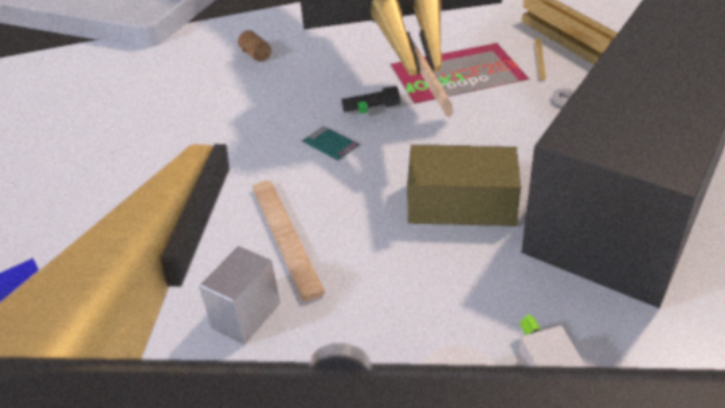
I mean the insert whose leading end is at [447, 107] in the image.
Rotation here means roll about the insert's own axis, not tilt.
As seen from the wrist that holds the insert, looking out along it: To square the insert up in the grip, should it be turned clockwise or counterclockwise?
Counterclockwise
